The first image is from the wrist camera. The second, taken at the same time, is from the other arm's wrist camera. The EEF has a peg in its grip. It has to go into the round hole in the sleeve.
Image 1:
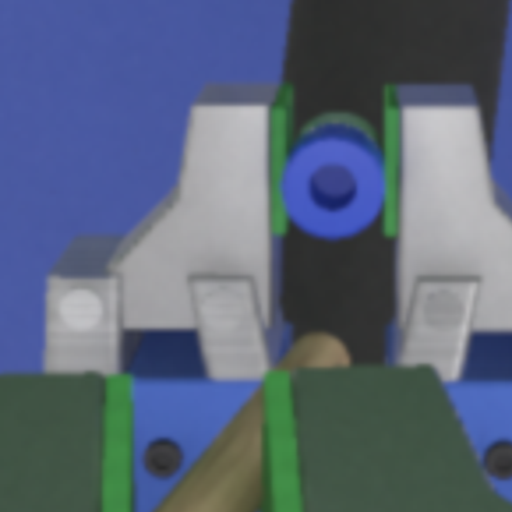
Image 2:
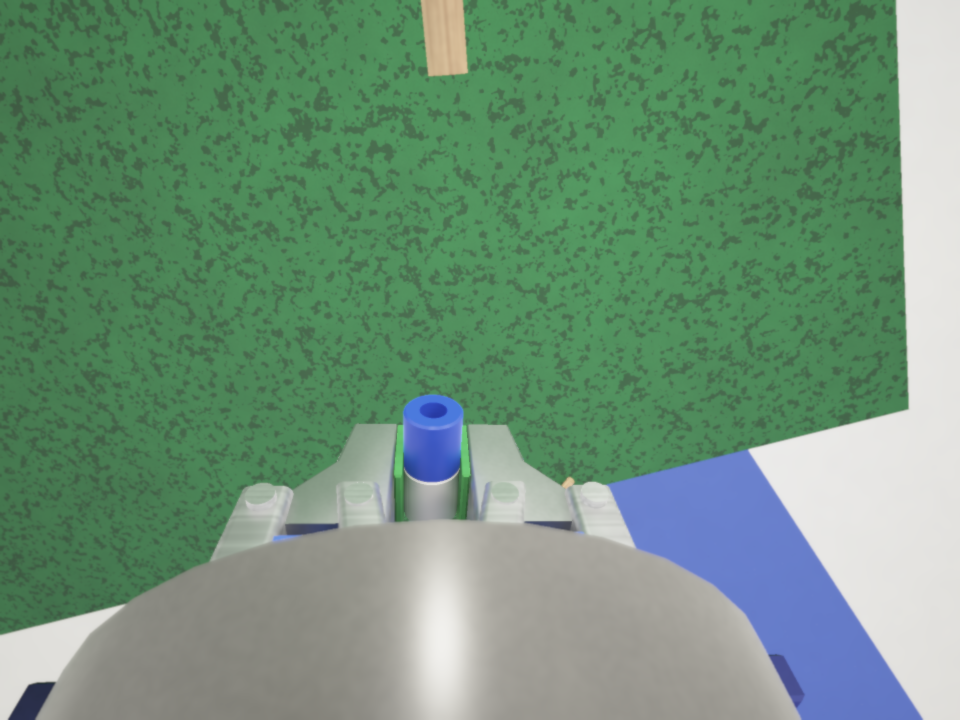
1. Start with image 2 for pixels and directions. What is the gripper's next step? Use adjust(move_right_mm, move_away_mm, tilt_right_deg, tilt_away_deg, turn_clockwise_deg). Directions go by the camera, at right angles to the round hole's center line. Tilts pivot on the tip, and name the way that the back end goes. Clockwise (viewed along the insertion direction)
adjust(-0.5, 5.7, 8, 0, 0)
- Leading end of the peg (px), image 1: (318, 364)
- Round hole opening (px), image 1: (332, 187)
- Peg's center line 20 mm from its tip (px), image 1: (266, 432)
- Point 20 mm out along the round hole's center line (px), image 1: (326, 218)
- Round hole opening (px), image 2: (433, 410)
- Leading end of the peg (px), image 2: (448, 74)
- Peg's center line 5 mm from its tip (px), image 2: (444, 25)
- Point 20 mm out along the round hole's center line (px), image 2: (436, 306)
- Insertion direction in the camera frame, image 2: [-0.07, 0.87, 0.49]
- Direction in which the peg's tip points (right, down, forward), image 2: [0.07, 0.87, 0.49]
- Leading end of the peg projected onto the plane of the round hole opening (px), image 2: (435, 429)
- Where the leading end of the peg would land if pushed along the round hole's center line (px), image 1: (336, 243)
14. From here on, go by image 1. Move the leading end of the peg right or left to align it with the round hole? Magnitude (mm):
Left, 0.3 mm
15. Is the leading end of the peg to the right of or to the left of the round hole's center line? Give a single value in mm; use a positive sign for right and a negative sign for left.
0.3
